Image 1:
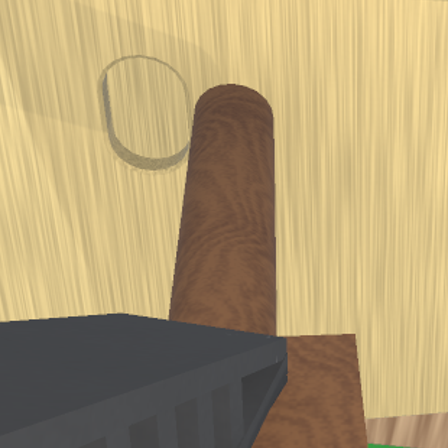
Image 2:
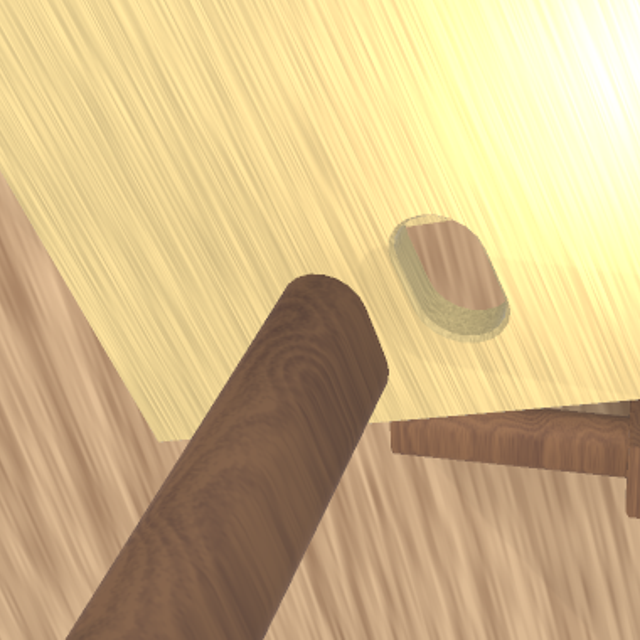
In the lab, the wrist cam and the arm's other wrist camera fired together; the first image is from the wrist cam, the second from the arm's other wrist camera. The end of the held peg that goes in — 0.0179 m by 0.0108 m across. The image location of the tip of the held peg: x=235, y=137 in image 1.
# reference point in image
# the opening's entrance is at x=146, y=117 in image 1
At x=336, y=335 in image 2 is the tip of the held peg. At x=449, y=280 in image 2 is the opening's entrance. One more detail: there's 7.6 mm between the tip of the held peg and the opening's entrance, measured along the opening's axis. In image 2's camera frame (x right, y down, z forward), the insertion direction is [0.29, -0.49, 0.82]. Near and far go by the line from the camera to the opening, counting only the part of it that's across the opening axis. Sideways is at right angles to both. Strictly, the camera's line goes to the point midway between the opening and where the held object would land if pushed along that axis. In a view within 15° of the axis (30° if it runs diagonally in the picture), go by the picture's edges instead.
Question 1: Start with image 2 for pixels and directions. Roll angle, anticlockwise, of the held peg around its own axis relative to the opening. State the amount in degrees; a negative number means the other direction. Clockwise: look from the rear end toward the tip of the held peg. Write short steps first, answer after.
Across its tip, its midline runs from x=300, y=338 to x=373, y=331
Matched to the opening, that would run from x=300, y=339 to x=373, y=330
So it's rolled about 1° clockwise
=> -1
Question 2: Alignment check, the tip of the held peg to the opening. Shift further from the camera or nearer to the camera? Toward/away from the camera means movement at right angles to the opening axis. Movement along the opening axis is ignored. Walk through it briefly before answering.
Image 2: tip at x=336, y=335, opening at x=449, y=280
Image 1: tip at x=235, y=137, opening at x=146, y=117
Let g be the gap along the axis, d the offset away from image 2's camera, and s the offset to the right in image 2
s ≈ -9.7 mm
In image 2 it looks 10.7 mm out along the axis: 0.68 g + 0.73 d + 0.03 s = 10.7
In image 1 it looks -0.8 mm out along the axis: 0.38 g - 0.87 d - 0.32 s = -0.8
Solving: g = 7.7 mm, d = 7.9 mm
=> nearer
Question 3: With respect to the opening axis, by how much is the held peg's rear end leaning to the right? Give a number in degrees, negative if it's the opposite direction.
-3
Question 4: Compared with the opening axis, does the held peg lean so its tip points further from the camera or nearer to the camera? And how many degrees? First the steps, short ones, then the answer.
If it were straight, the held peg would be seen about 47° from end-on
It's seen about 43° from end-on
Its rear end leans 47 - 43 = 4° nearer to the camera, so its tip points further from the camera
=> further, 4°
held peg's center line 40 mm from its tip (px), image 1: x=227, y=292
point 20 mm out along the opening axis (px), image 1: x=130, y=171
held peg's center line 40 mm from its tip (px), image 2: x=193, y=594
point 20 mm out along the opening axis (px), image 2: x=404, y=401
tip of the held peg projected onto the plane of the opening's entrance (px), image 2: x=355, y=293
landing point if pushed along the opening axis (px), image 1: x=237, y=119
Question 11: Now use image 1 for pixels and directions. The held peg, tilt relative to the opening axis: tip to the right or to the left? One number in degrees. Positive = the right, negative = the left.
-1
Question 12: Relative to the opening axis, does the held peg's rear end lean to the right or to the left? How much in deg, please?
right, 1°
